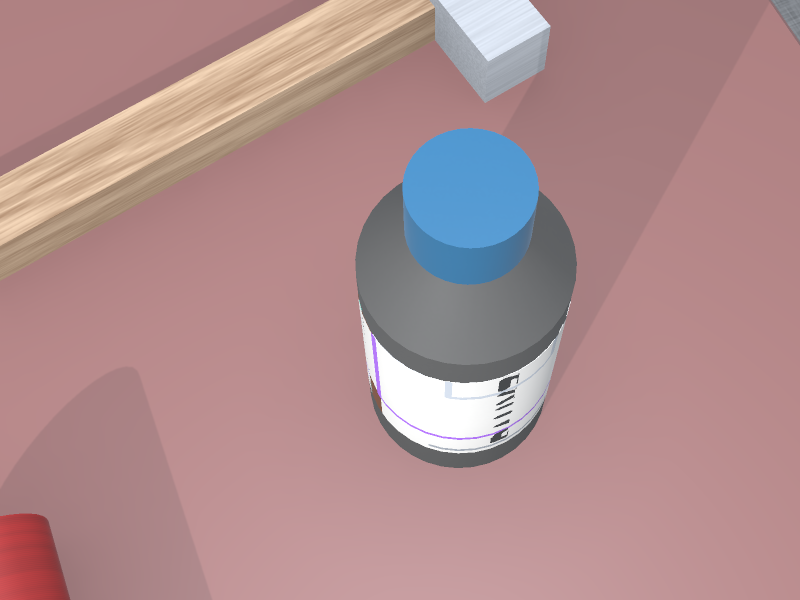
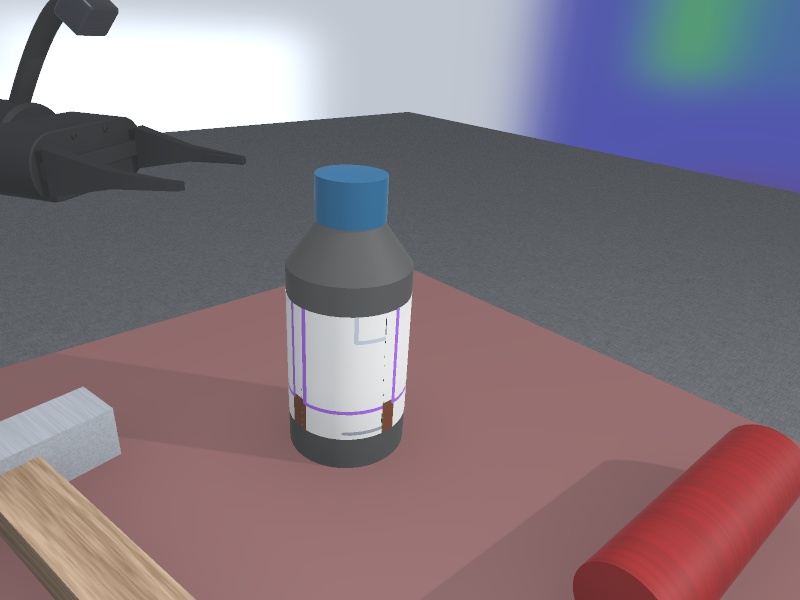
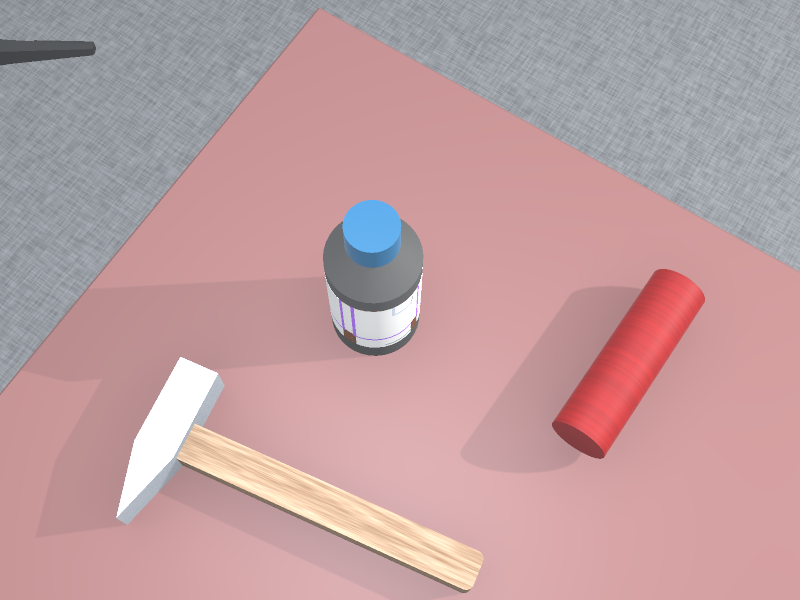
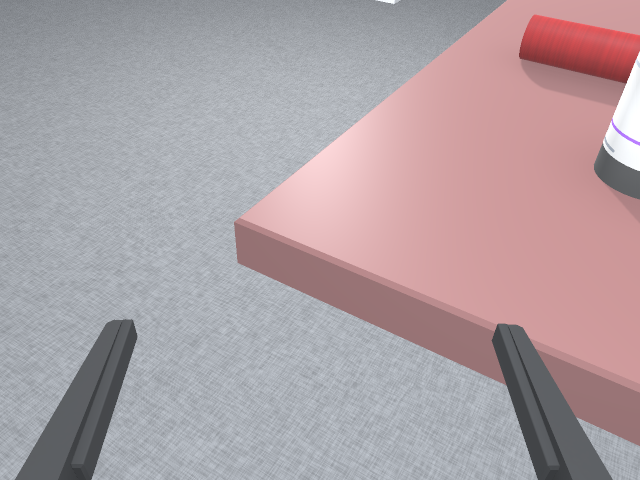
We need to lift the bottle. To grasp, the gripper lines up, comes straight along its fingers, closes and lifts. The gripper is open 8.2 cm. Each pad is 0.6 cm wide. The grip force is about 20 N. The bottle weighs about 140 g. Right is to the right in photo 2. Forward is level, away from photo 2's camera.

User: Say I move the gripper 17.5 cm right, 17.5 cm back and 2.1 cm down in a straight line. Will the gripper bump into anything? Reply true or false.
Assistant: true
